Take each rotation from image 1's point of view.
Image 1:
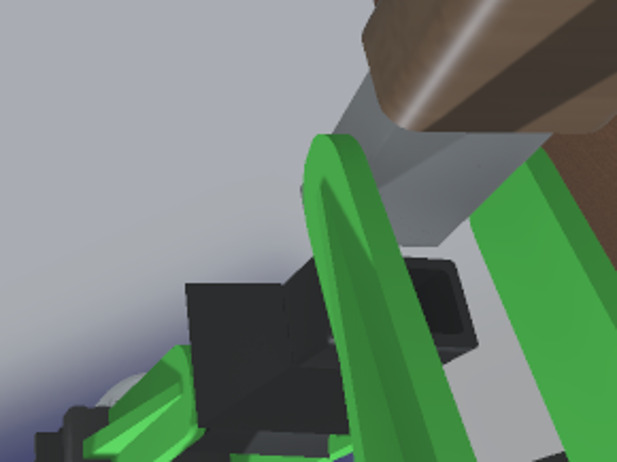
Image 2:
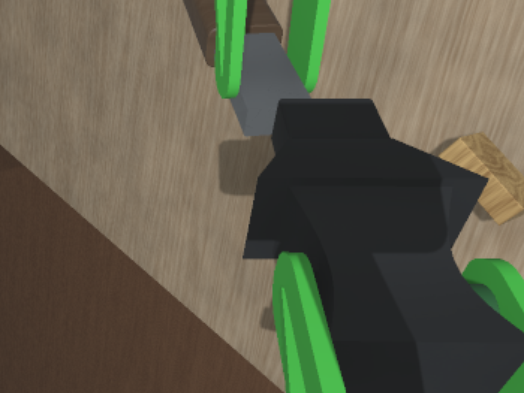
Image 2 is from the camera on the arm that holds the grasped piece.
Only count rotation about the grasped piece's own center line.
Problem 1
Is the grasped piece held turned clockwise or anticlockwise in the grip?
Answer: clockwise
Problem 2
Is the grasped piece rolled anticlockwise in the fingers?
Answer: no
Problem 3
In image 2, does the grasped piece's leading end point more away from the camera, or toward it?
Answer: away
